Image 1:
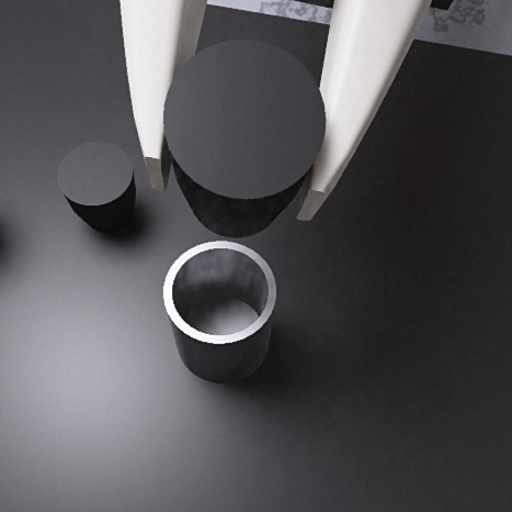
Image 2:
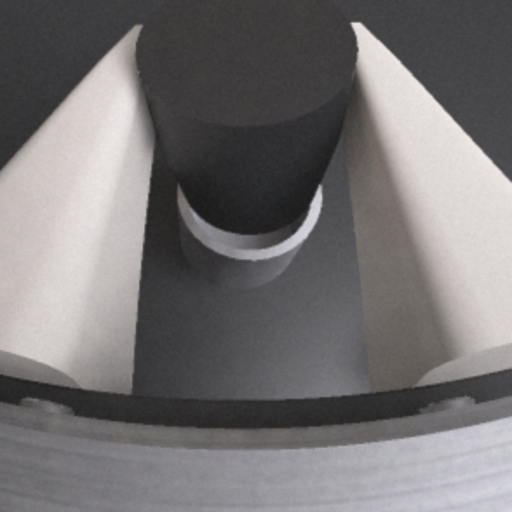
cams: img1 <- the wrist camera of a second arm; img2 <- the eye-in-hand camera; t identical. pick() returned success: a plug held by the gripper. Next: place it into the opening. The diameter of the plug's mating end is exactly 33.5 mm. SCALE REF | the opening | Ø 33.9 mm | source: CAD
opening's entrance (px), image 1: (220, 290)
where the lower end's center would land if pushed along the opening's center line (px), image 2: (236, 231)
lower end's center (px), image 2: (249, 178)
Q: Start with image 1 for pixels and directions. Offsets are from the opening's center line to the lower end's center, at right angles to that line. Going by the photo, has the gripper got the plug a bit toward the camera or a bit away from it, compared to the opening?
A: A bit away from the camera, 10.6 mm.
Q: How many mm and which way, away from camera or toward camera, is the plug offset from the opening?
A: 10.6 mm away from the camera.
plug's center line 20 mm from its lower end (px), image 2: (248, 115)
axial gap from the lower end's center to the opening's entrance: 39.9 mm
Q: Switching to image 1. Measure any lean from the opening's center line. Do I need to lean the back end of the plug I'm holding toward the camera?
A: No.
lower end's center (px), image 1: (235, 190)
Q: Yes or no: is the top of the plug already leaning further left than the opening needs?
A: no
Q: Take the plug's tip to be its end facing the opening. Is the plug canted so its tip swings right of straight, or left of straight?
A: Left
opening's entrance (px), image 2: (250, 191)
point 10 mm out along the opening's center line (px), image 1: (219, 276)
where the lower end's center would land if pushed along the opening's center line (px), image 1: (235, 263)
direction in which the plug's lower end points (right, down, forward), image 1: [-0.03, 0.04, 1.00]
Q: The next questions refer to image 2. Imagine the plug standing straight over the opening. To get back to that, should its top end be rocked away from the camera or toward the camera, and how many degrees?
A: Toward the camera, 12 degrees.
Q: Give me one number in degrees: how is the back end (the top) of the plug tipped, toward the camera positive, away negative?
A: -12°
